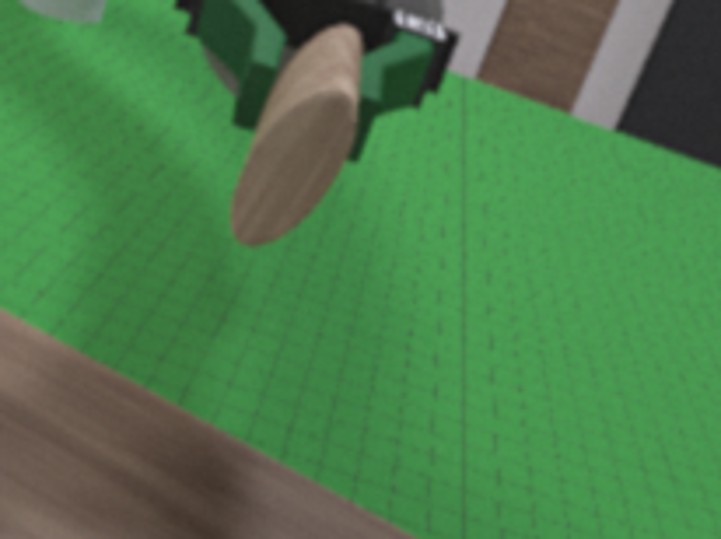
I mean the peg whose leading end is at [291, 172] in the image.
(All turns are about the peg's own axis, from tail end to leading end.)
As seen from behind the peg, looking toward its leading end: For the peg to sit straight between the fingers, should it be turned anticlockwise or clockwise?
Clockwise

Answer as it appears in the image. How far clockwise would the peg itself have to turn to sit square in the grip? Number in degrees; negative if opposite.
-14

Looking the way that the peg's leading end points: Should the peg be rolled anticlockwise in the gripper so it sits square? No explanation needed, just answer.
No

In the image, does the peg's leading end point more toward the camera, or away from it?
Toward

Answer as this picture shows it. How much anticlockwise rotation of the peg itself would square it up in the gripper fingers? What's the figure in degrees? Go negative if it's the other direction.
14
